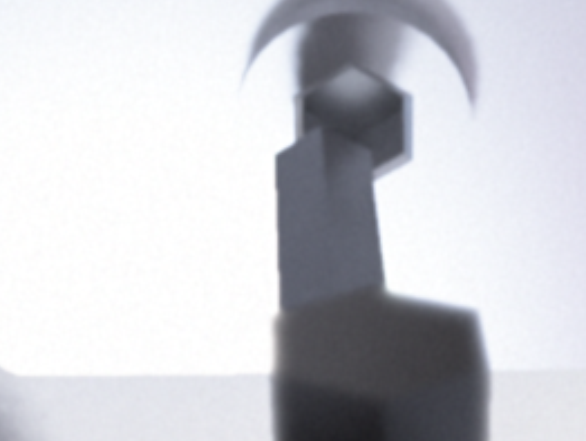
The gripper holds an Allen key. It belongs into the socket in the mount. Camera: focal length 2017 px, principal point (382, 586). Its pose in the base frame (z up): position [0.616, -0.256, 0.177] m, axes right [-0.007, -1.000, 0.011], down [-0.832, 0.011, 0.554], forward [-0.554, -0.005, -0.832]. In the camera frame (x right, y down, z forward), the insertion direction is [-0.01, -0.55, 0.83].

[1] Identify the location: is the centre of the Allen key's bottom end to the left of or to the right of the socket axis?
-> left

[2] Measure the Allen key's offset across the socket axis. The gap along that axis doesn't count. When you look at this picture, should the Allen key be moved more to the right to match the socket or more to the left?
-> right

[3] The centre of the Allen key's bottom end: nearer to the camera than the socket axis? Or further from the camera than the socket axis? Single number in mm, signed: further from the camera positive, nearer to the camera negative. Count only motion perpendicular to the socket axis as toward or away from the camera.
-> 0.9

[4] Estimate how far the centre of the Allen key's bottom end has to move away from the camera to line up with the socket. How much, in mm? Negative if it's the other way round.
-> -0.9

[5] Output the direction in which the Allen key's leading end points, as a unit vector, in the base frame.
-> [0.01, 0.04, -1.00]

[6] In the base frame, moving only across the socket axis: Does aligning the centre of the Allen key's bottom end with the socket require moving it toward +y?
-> no

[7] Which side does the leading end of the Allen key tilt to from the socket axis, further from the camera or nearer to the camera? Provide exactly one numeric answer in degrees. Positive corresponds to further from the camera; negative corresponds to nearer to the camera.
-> -0.6

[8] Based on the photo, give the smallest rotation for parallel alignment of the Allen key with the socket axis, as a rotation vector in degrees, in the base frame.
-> [-3, 1, 0]

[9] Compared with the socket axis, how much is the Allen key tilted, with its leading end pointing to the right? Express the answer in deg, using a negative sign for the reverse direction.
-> -2.6

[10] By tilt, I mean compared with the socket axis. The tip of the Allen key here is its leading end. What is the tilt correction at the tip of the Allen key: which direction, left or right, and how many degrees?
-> Right, 2.6°

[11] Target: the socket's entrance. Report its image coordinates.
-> (353, 128)

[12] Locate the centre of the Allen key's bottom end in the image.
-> (322, 176)

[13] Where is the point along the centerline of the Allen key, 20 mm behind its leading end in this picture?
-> (331, 293)

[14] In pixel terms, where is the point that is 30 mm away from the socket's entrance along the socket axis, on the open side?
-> (352, 294)

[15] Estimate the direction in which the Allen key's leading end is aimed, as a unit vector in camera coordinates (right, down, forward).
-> [-0.06, -0.56, 0.82]

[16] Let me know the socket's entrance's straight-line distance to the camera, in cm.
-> 16.3 cm

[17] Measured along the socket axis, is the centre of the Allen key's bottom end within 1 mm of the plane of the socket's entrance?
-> no

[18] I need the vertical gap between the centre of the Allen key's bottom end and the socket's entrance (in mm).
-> 7.5

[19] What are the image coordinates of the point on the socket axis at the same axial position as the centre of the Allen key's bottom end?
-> (353, 165)

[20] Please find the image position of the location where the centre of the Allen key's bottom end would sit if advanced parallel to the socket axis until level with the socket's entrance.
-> (323, 139)

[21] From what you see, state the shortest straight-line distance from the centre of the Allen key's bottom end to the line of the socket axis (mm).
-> 2.5
